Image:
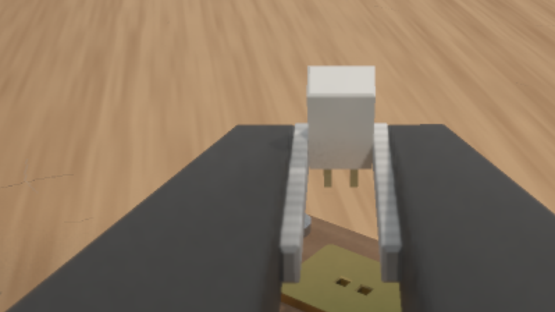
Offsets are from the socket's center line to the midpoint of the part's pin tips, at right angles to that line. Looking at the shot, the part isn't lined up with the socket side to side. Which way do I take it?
Right

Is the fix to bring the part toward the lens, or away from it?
Toward the lens, 1 mm.

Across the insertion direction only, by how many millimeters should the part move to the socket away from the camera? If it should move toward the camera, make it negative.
-1 mm

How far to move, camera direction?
1 mm toward the camera.

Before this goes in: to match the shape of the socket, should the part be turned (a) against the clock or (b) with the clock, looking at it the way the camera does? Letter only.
b

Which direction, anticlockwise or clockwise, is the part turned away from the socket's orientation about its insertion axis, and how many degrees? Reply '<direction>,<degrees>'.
anticlockwise,34

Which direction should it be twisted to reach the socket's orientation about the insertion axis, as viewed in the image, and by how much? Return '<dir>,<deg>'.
clockwise,34

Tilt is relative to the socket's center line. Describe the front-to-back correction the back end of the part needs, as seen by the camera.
Leaning away from the camera

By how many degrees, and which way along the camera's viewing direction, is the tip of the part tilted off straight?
31° away from the camera
